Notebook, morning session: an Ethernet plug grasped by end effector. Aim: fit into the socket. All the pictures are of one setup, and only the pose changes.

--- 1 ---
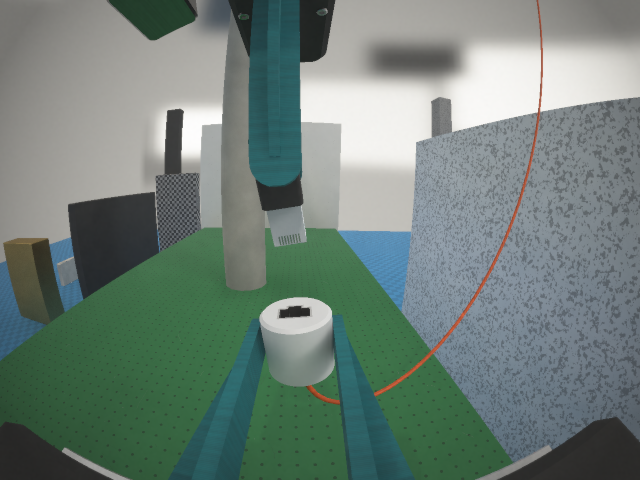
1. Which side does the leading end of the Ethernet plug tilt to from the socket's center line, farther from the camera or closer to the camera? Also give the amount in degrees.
farther, 16°
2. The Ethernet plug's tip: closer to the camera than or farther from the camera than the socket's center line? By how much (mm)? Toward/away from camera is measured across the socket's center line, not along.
farther, 2 mm
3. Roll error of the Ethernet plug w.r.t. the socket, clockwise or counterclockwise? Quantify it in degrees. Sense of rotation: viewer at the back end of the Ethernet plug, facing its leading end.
0°
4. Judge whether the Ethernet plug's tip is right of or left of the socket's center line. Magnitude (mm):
right, 1 mm
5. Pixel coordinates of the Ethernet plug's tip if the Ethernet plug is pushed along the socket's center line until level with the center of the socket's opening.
(297, 310)
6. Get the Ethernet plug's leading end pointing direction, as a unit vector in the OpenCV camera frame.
[0.12, 0.86, 0.50]

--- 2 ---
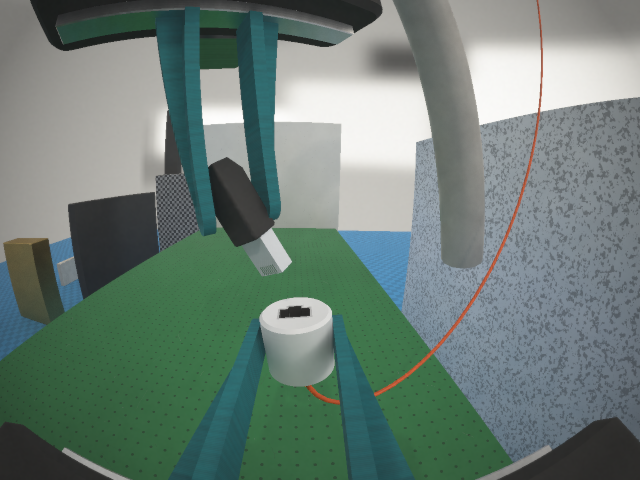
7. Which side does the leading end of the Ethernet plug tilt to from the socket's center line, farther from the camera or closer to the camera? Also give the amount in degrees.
farther, 2°
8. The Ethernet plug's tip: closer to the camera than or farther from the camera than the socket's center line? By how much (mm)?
farther, 1 mm
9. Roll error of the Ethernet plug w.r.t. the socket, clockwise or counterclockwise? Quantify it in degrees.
clockwise, 35°
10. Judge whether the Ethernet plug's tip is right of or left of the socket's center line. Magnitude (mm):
left, 5 mm
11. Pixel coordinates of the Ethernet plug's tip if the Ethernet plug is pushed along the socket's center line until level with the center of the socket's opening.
(282, 313)
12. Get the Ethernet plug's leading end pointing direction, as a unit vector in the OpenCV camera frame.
[0.47, 0.83, 0.29]

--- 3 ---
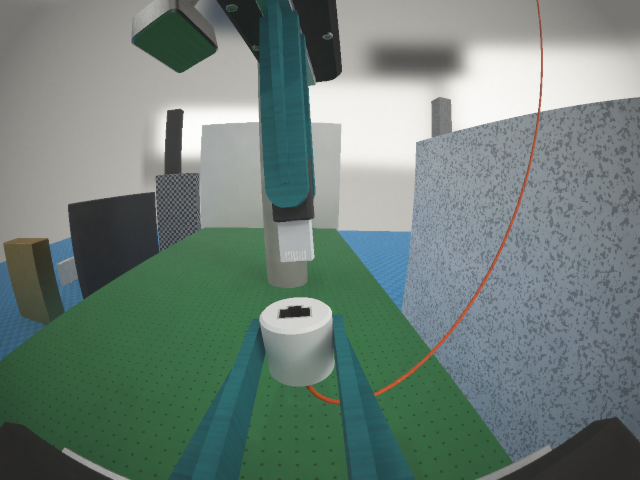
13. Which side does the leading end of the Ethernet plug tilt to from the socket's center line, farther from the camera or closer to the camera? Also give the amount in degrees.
closer, 8°
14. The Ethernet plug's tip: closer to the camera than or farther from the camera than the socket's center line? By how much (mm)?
farther, 2 mm
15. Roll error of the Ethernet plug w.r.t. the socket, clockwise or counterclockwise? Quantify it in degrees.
clockwise, 10°
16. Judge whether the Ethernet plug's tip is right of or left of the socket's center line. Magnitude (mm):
right, 3 mm
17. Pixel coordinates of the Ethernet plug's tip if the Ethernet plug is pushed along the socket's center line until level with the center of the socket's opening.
(302, 309)
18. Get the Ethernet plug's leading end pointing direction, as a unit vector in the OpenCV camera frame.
[0.07, 0.99, 0.09]

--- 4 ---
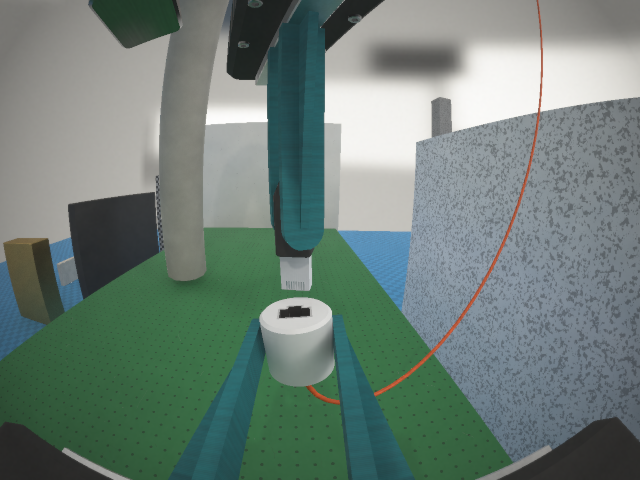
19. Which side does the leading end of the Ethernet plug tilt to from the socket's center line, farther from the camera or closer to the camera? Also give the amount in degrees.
farther, 2°
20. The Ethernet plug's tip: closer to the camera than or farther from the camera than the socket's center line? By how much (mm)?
farther, 10 mm
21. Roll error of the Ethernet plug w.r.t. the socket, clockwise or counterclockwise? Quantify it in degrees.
clockwise, 11°
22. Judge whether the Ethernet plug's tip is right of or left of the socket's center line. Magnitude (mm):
right, 2 mm
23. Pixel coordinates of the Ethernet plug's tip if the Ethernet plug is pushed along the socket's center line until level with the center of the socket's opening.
(298, 301)
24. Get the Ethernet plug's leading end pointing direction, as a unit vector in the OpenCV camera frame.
[0.01, 0.97, 0.26]

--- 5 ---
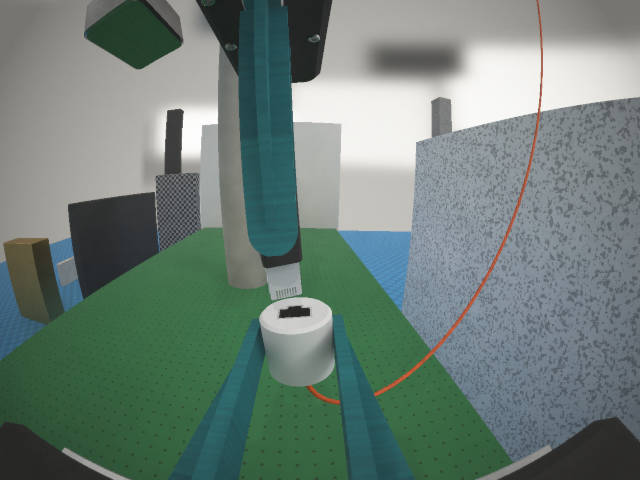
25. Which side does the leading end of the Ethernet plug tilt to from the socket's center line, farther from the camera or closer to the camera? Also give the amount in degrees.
farther, 11°
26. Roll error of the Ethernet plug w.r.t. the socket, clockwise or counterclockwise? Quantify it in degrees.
counterclockwise, 14°
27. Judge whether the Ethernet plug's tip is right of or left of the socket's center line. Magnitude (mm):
left, 3 mm
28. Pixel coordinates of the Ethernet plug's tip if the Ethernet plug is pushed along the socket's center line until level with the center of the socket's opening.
(287, 313)
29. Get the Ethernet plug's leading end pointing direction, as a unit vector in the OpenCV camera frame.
[0.05, 0.91, 0.41]
